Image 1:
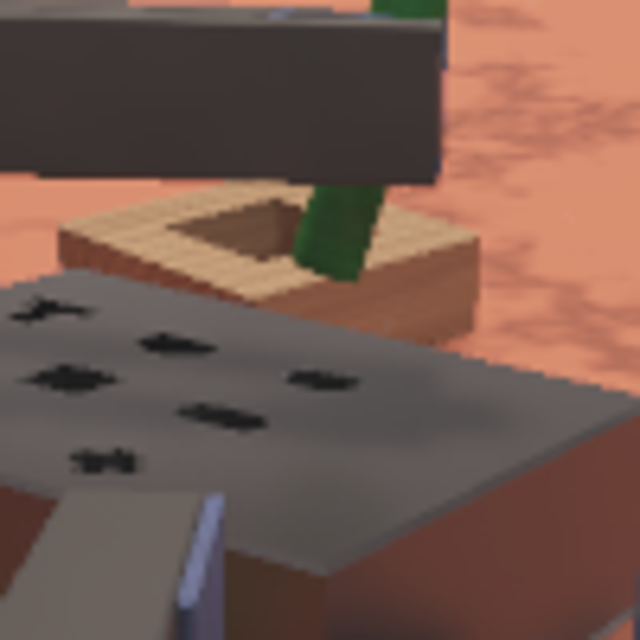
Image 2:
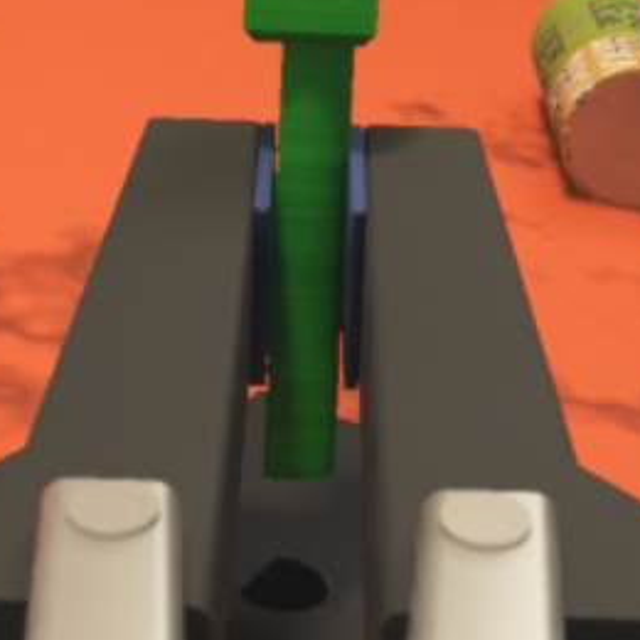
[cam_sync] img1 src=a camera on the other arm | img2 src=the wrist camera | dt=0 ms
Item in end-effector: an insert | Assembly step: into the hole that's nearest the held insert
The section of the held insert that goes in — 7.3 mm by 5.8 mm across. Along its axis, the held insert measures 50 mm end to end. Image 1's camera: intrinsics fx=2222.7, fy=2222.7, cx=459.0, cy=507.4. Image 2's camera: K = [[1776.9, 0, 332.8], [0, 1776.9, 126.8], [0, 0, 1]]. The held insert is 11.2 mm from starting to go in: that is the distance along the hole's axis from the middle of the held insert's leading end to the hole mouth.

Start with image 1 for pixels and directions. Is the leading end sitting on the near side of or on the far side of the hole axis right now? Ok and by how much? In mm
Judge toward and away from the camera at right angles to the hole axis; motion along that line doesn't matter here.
far side, 0.5 mm

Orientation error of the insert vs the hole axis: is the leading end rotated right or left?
left

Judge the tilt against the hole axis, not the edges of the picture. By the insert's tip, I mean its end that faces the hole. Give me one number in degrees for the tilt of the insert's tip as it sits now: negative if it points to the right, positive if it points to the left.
+14°

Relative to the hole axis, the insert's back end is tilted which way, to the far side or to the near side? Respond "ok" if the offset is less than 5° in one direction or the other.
ok

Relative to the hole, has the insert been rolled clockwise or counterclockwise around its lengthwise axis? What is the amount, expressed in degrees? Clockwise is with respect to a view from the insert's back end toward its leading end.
counterclockwise, 28°

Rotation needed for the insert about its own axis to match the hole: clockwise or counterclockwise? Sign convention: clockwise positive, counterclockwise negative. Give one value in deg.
+28

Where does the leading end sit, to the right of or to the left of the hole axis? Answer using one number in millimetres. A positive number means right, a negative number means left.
-0.6
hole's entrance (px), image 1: (323, 378)
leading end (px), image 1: (324, 270)
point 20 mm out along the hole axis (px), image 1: (334, 185)
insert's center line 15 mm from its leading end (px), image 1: (369, 128)
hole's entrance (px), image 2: (281, 583)
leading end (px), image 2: (289, 467)
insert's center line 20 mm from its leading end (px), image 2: (300, 220)
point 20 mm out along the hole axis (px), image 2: (307, 367)
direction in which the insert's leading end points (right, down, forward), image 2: [-0.05, 1.00, 0.09]
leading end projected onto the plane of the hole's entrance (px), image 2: (275, 586)
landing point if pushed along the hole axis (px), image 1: (318, 377)
